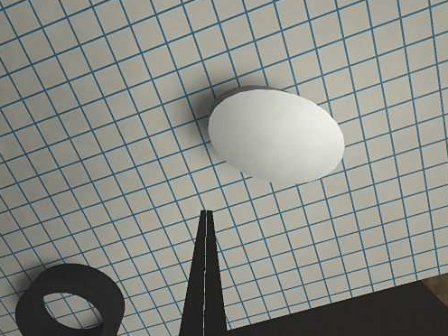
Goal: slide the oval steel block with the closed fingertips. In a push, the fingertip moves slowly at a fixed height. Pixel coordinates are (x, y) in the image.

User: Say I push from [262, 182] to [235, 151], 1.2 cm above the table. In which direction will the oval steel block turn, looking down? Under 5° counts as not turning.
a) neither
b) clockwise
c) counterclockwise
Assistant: b
